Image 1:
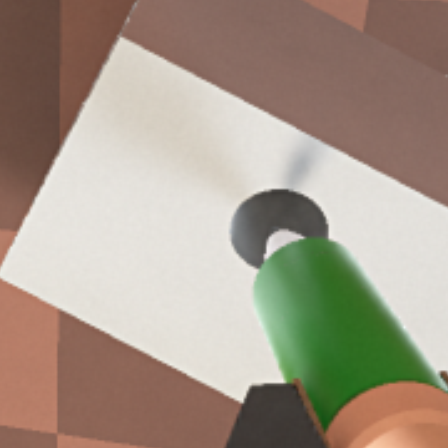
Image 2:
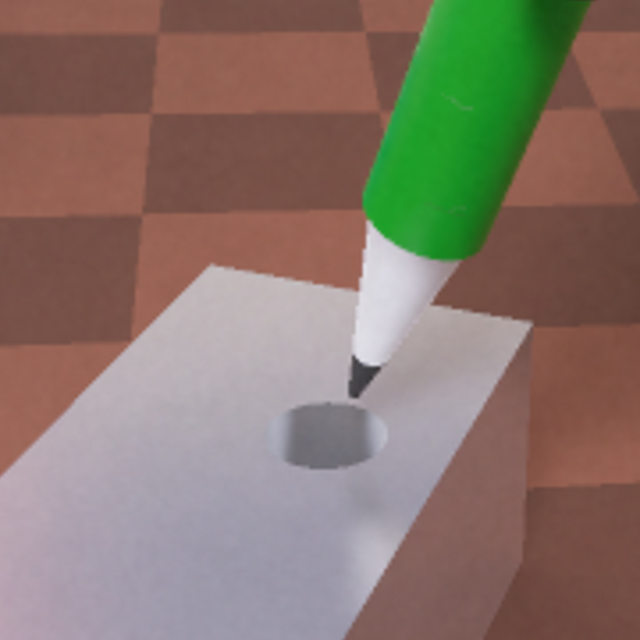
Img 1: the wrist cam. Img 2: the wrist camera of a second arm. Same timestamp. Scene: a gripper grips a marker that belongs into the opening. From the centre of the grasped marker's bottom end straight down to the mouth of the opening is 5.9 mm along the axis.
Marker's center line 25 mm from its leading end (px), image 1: (301, 278)
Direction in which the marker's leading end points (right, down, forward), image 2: [-0.37, 0.65, 0.66]
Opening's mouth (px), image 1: (278, 232)
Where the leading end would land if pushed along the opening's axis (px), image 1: (279, 212)
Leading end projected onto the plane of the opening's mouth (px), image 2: (354, 432)
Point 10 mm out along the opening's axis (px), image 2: (323, 369)
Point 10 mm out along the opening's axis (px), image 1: (270, 265)
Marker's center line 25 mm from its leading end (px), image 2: (411, 251)
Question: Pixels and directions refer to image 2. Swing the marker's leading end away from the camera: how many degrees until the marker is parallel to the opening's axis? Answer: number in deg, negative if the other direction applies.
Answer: -14
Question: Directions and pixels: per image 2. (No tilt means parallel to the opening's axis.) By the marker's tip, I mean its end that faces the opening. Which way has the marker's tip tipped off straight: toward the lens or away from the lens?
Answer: Away from the lens, by 14°.
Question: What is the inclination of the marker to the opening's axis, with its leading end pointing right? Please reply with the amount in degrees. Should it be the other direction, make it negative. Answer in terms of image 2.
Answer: -16
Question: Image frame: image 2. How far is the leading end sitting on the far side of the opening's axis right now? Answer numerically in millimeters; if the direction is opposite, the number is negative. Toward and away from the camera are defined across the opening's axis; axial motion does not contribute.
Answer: 0.4
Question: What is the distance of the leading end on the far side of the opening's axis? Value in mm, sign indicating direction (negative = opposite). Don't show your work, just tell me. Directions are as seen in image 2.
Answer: 0.4
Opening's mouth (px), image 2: (326, 435)
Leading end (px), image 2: (353, 394)
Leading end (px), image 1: (274, 231)
